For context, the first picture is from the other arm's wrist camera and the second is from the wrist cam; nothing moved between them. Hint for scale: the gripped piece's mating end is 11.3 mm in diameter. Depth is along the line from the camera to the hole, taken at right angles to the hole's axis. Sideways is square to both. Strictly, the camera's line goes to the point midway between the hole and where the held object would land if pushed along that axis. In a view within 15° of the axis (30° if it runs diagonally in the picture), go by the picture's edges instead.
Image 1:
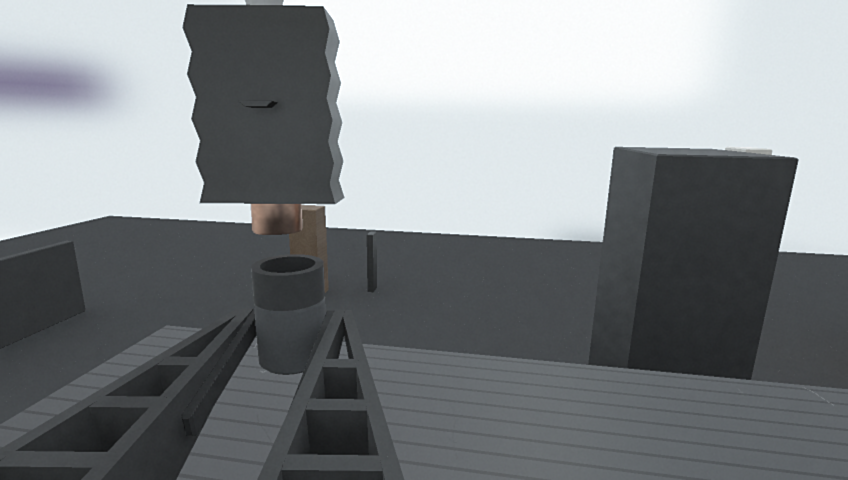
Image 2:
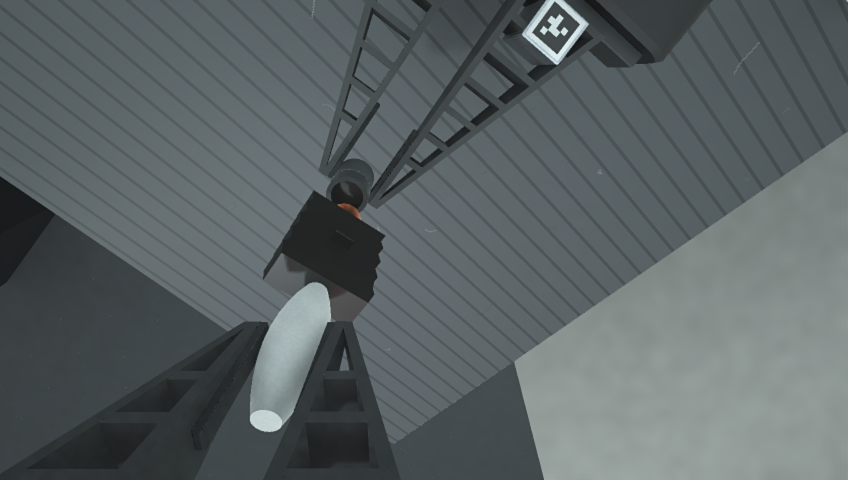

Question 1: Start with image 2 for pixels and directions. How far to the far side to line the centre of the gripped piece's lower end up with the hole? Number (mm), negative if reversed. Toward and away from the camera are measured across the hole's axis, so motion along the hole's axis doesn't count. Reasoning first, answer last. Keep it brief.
Image 2: tip at (345, 216), hole at (347, 196)
Image 1: tip at (278, 230), hole at (288, 264)
Let g be the gap along the axis, d the offset away from image 2's camera, and s the offset to the right in image 2
s ≈ 2.2 mm
In image 2 it looks 7.1 mm out along the axis: 0.39 g + 0.92 d - 0.01 s = 7.1
In image 1 it looks 8.0 mm out along the axis: 0.96 g + 0.29 d + 0.03 s = 8.0
Solving: g = 6.8 mm, d = 4.9 mm
Answer: -4.9
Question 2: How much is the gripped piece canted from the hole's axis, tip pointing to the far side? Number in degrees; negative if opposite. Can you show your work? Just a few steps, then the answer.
If it were straight, the gripped piece would be seen about 26° from end-on
It's seen about 28° from end-on
Its back end leans 28 - 26 = 2° to the far side, so its tip points to the near side
Answer: -2
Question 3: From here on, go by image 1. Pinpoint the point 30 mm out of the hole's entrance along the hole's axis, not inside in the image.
(279, 129)
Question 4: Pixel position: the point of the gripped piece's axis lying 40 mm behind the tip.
(266, 48)
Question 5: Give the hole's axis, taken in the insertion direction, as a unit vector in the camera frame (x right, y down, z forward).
[-0.02, 0.97, 0.25]
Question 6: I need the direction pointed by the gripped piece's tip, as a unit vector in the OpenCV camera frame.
[-0.01, 0.98, 0.21]
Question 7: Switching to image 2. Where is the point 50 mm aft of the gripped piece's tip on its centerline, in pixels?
(313, 297)
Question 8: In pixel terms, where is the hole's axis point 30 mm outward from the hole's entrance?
(332, 230)
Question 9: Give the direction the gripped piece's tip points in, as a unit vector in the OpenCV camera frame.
[0.02, -0.48, 0.87]
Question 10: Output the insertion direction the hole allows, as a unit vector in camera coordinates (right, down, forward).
[0.00, -0.45, 0.89]
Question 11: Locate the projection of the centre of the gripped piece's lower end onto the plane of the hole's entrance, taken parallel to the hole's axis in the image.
(348, 209)
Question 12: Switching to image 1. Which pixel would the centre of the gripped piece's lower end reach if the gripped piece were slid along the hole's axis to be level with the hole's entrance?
(279, 258)
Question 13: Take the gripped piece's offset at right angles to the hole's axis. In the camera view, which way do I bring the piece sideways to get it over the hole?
To the right
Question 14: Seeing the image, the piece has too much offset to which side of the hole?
The left
